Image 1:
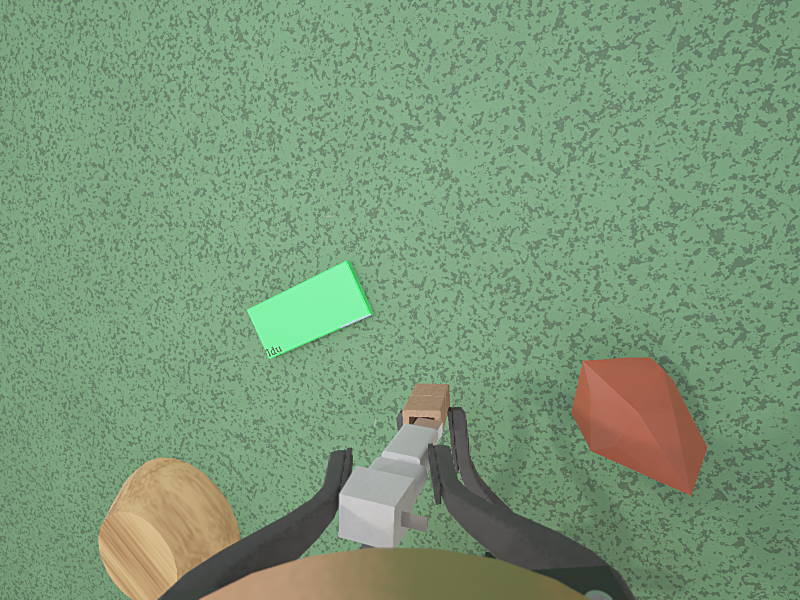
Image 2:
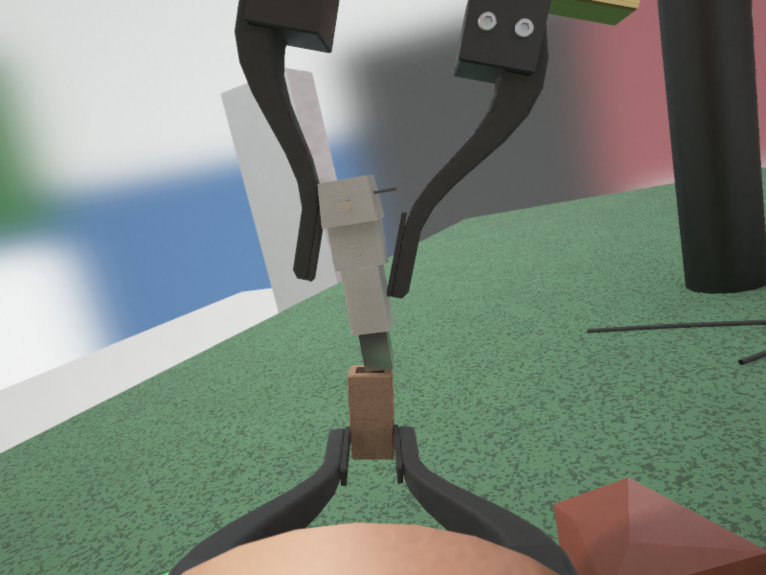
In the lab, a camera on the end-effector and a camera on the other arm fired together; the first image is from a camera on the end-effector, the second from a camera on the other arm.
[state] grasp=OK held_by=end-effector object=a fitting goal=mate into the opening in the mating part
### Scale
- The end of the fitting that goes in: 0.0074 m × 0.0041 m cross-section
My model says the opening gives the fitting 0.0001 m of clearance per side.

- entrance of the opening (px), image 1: [421, 423]
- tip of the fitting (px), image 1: [430, 425]
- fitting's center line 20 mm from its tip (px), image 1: [409, 456]
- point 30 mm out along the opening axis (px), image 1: [402, 474]
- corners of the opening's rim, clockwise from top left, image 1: [408, 416], [434, 417], [435, 431], [409, 430]
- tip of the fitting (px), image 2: [380, 367]
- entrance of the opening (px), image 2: [370, 369]
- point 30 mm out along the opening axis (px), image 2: [365, 258]
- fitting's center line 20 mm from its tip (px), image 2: [367, 295]
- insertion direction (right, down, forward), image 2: [0.03, 0.98, 0.20]
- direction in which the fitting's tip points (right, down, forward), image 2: [0.17, 0.97, 0.19]
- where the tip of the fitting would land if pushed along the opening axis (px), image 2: [380, 370]
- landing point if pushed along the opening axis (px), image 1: [430, 424]
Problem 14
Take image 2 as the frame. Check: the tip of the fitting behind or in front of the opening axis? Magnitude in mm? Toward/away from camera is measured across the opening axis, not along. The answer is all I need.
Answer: in front, 0.4 mm
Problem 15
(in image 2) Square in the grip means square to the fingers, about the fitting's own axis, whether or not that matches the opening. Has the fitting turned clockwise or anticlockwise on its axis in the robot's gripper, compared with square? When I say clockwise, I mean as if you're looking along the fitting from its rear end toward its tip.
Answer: clockwise
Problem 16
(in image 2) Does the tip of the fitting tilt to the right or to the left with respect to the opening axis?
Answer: right
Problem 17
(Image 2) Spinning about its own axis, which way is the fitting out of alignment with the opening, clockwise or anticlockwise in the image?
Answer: It's out clockwise.
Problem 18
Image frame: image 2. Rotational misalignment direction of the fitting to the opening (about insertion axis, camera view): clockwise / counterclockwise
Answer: clockwise
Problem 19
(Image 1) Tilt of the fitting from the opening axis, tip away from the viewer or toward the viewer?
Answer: toward
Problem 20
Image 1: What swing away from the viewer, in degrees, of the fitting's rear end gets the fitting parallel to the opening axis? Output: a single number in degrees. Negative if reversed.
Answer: -2.6
